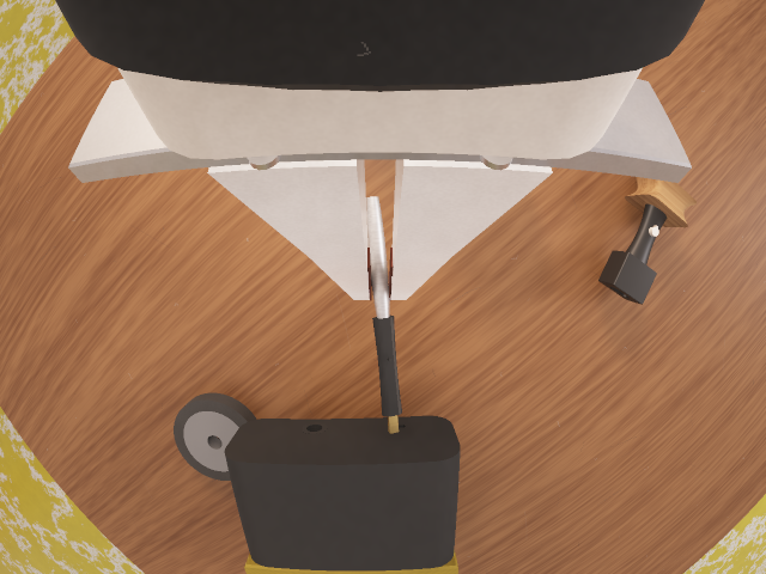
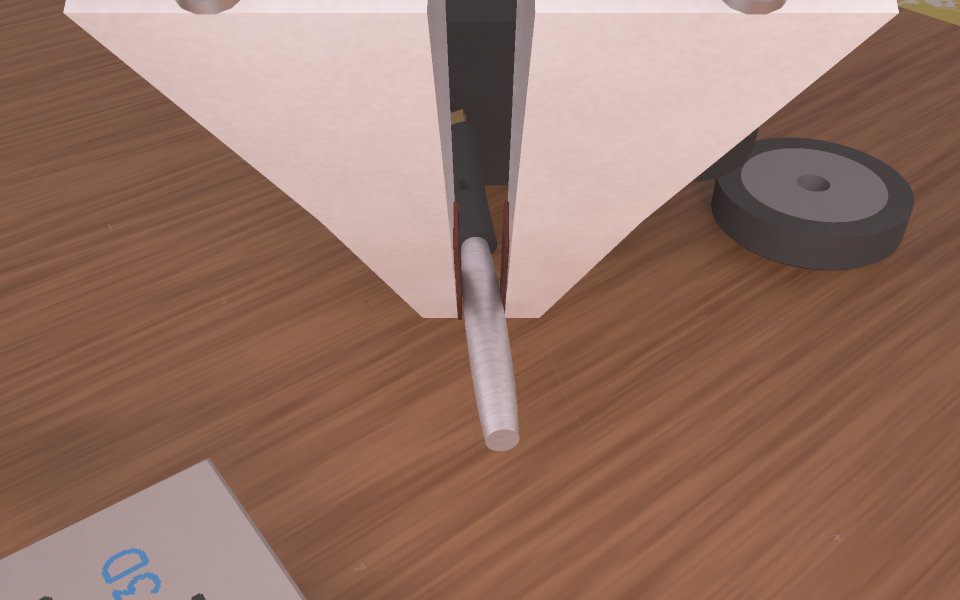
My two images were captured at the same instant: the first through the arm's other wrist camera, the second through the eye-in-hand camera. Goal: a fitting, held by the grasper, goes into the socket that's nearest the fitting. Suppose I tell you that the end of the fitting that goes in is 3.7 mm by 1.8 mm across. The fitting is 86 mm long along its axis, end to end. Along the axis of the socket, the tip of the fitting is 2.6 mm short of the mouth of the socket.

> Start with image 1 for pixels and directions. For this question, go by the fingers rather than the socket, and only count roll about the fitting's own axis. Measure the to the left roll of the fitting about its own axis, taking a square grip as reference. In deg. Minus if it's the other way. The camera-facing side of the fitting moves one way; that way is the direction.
-17

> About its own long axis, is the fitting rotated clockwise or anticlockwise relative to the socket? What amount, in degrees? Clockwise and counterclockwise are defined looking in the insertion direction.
anticlockwise, 17°

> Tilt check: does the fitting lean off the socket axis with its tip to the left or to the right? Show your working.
Tip at [393, 432]
50 mm back along its center line: [381, 300]
If it were straight, that would be at [389, 300]
The difference has a component of 7.8 px to the left
At about 2.91 px/mm, that's 7.8 / 2.91 = 2.7 mm
Its back end leans asin(2.7 / 50) = 3° that way, so its tip points to the right
Answer: right

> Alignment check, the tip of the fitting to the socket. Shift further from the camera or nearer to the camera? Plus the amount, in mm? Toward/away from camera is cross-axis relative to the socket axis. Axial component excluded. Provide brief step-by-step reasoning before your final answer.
Image 1: tip at [393, 432], socket at [399, 426]
Image 2: tip at [455, 115], socket at [444, 151]
Let g be the gap along the axis, d the offset away from image 1's camera, and s the offset to the right in image 1
s ≈ -2.3 mm
In image 1 it looks -2.2 mm out along the axis: 0.89 g + 0.46 d = -2.2
In image 2 it looks -7.2 mm out along the axis: 0.49 g + 0.87 d - 0.01 s = -7.2
Solving: g = 2.6 mm, d = -9.7 mm
Answer: further, 9.7 mm

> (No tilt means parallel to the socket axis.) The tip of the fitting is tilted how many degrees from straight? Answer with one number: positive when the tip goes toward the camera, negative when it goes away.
+2°

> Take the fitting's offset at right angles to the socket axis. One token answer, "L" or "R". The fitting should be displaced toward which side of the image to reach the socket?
R

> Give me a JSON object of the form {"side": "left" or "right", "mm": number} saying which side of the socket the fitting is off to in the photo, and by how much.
{"side": "left", "mm": 2.3}

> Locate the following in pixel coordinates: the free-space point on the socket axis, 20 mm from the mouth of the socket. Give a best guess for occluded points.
[398, 380]

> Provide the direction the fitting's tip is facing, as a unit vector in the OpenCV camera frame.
[0.09, 0.99, 0.11]

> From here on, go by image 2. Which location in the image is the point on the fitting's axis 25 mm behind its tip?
[465, 183]

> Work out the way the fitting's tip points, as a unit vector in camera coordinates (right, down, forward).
[-0.09, -0.65, 0.76]

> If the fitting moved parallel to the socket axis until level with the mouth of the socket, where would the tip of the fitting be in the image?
[455, 109]

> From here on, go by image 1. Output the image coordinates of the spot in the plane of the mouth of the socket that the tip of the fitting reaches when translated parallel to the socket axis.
[394, 438]
